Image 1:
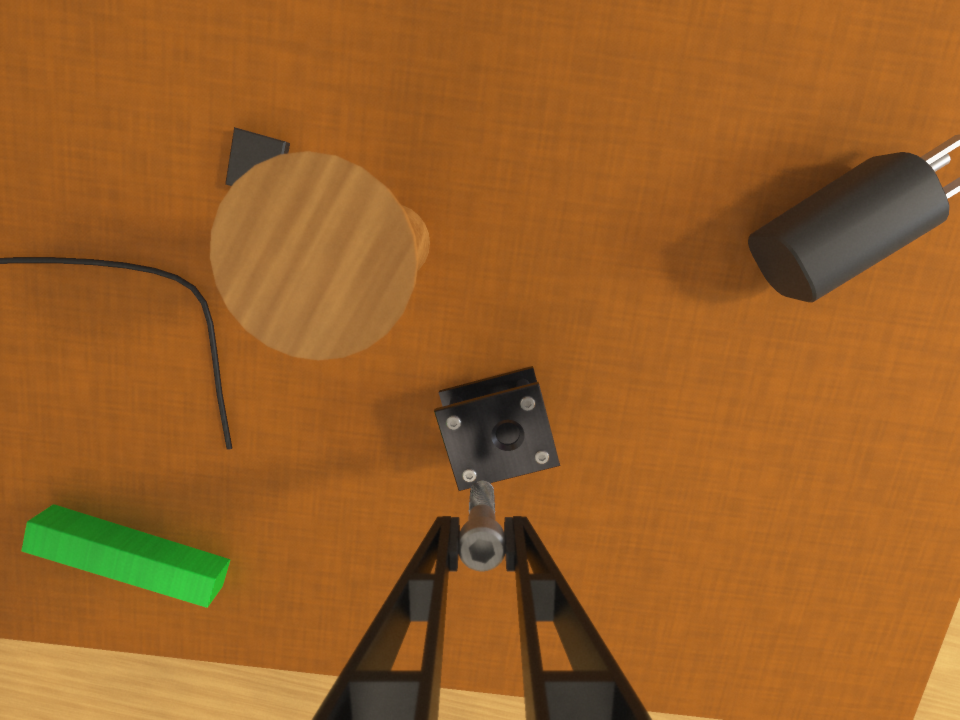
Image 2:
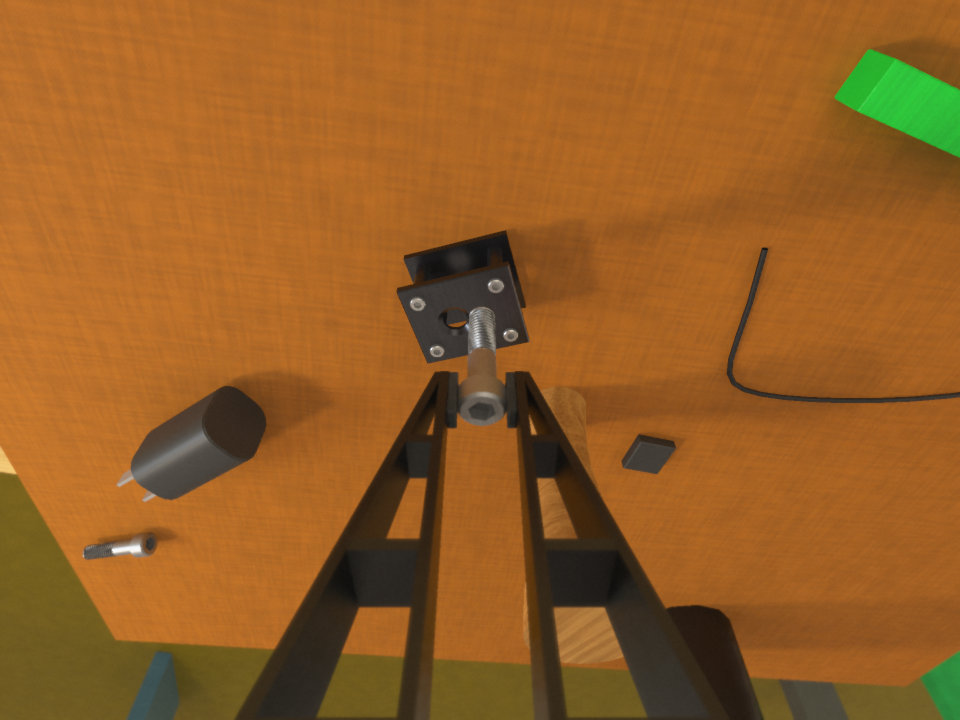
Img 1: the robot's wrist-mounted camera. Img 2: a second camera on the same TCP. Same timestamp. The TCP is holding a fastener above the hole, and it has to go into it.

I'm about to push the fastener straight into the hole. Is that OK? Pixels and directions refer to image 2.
No. Tilt the fastener's back end 4° nearer to the camera, pivoting on its leading end. Shift the fastener 8.4 mm to the left and 13.4 mm further from the camera. Then slide it straight in.
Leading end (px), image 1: (481, 491)
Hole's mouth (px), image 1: (507, 435)
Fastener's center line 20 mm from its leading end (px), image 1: (481, 519)
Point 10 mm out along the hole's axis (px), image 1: (509, 446)
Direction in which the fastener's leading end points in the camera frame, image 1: [0.00, -0.17, 0.99]
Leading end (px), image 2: (481, 316)
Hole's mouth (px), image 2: (455, 321)
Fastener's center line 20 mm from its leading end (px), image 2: (481, 362)
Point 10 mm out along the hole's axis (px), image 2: (453, 340)
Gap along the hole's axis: 15.7 mm
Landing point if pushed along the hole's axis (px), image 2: (481, 288)
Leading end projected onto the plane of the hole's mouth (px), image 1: (481, 470)
